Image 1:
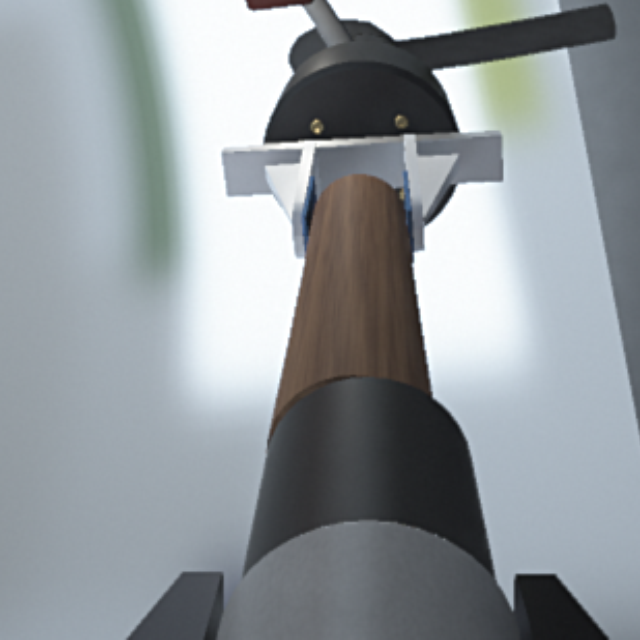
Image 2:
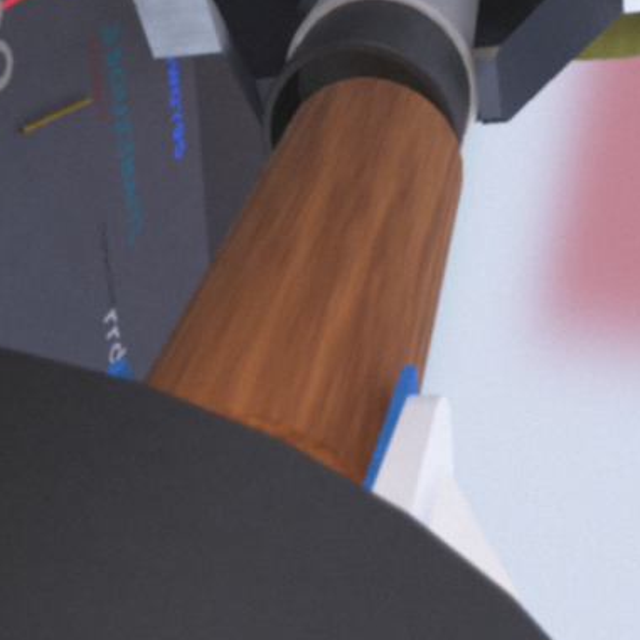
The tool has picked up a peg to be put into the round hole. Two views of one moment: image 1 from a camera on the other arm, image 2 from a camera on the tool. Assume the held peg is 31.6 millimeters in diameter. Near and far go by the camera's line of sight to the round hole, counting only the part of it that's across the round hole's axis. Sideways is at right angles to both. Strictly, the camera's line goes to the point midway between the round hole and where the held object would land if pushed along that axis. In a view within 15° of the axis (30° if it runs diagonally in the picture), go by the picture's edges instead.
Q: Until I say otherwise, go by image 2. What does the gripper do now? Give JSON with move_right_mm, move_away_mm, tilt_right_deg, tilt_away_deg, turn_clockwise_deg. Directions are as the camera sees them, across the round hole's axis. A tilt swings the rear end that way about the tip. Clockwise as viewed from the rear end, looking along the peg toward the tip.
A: {"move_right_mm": -3.8, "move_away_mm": -0.9, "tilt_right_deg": 0, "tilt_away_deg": 0, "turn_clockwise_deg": 0}
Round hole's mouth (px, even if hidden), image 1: [368, 469]
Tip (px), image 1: [353, 455]
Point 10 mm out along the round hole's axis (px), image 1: [368, 420]
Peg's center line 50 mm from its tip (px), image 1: [357, 288]
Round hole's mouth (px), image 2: [359, 143]
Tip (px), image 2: [372, 169]
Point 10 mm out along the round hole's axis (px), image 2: [349, 166]
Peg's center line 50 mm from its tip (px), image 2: [315, 324]
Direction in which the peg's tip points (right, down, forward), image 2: [0.09, -0.63, 0.77]
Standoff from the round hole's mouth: 5.3 mm
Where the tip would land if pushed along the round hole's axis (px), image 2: [377, 156]
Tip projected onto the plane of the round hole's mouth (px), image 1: [352, 483]

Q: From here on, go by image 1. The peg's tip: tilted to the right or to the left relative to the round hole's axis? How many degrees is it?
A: Right, 0.2°

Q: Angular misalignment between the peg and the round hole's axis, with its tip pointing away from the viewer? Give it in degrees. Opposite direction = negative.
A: -0.3
